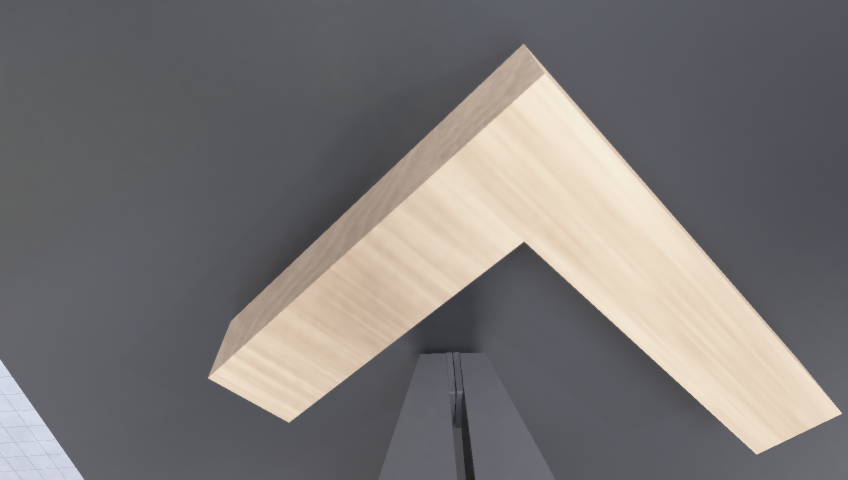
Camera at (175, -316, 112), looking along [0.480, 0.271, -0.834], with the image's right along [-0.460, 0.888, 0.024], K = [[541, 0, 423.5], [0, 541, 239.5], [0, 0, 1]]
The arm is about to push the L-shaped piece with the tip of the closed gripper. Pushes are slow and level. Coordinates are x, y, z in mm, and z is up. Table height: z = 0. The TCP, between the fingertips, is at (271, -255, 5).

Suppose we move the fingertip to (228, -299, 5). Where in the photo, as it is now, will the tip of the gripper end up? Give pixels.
(369, 182)

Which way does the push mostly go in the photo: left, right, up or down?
up

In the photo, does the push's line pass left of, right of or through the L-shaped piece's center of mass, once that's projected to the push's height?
Left of it

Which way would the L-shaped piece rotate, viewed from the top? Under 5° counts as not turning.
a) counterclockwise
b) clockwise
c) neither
b
